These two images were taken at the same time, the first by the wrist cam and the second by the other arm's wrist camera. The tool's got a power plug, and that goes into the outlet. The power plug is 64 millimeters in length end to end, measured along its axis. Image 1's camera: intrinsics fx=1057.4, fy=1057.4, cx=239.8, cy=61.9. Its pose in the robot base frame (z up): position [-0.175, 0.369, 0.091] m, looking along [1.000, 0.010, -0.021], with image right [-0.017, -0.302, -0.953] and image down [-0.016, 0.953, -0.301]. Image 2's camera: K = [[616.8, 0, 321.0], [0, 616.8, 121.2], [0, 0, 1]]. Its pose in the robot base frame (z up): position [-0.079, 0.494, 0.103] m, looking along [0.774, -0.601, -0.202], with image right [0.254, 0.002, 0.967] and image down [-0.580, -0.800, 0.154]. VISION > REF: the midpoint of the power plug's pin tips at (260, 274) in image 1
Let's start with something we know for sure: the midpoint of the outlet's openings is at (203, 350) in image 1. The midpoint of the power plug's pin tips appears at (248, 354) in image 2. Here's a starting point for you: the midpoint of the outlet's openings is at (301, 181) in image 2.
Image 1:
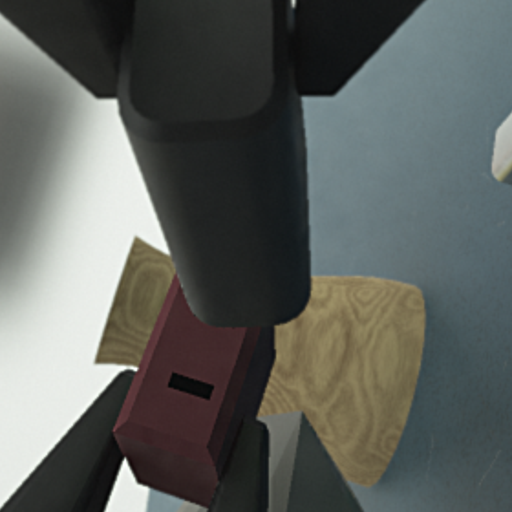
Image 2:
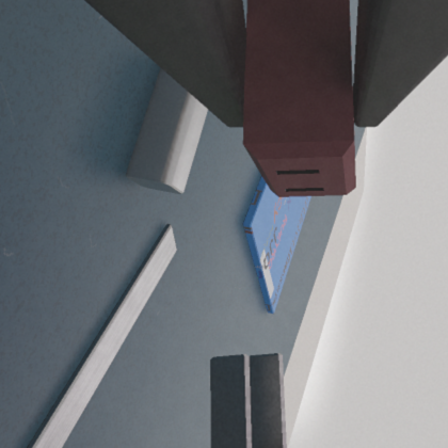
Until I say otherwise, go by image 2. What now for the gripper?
Swing the power plug's back end 3° to the left, pivoting on its tip. Twist it 18° clockwise, as seen from its back end. Move the power plug 9.0 mm to the right and 4.7 mm nearer to the camera. Then slide it straight in.
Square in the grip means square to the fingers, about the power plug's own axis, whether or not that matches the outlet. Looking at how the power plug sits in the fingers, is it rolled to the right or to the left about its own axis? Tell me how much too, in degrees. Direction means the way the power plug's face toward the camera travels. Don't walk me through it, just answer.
Right, 1°
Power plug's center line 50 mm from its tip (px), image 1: (220, 79)
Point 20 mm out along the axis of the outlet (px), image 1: (194, 303)
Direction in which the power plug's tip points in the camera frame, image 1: [0.10, 0.57, 0.81]
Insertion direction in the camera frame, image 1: [0.04, 0.58, 0.82]
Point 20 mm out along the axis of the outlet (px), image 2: (301, 295)
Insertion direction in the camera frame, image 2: [-0.02, -0.94, 0.34]
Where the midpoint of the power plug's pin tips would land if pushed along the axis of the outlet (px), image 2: (252, 187)
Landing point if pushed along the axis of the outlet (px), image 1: (265, 347)
